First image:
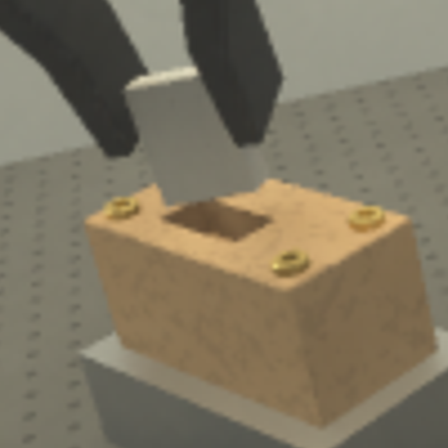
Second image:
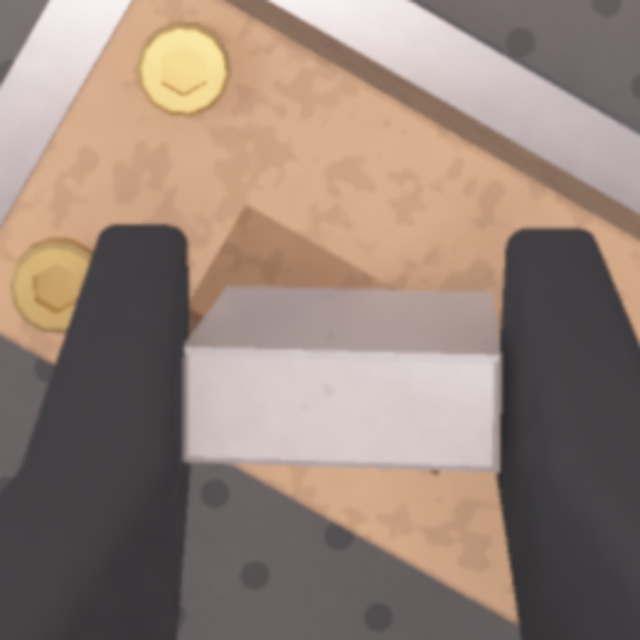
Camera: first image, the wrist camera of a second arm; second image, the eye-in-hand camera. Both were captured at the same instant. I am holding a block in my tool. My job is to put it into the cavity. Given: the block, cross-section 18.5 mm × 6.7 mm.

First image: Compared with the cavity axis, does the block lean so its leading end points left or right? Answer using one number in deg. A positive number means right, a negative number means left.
4

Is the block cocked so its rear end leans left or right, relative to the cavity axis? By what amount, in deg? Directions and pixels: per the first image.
Left, 4°

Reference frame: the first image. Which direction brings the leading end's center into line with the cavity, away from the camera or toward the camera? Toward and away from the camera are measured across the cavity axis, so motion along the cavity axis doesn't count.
Toward

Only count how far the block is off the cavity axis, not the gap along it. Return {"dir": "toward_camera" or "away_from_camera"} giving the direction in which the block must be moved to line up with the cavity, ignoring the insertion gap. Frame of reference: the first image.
{"dir": "toward_camera"}

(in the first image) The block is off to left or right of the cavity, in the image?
Right

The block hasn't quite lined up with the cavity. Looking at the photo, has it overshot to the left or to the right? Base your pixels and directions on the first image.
It has overshot to the right.

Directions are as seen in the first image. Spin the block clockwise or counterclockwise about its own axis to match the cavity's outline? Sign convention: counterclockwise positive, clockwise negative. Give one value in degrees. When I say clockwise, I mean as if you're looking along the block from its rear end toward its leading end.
-30

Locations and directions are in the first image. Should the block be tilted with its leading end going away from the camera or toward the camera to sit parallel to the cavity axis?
Away

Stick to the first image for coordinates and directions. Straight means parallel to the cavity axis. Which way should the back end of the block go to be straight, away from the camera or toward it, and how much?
Toward the camera, 7 degrees.
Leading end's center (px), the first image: (218, 193)
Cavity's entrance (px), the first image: (216, 219)
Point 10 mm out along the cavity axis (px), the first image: (203, 170)
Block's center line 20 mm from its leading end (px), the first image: (182, 90)
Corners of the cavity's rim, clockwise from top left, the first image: (157, 219), (201, 196), (277, 219), (233, 244)
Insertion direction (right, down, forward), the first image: [0.13, 0.88, 0.45]
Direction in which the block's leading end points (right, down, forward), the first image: [0.23, 0.90, 0.36]
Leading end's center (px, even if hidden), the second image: (359, 336)
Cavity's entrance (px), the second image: (342, 340)
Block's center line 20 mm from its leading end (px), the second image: (342, 398)
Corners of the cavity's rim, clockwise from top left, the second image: (246, 203), (510, 354), (437, 475), (173, 326)
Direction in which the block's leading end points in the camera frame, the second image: [0.10, 0.00, 1.00]
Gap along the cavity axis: 0.45 cm
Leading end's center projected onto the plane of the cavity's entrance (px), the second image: (354, 320)
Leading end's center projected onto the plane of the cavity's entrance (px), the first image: (224, 215)

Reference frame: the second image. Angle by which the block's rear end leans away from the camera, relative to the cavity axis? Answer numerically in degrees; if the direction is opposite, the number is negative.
-6

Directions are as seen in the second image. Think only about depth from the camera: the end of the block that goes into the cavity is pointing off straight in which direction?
Away from the camera
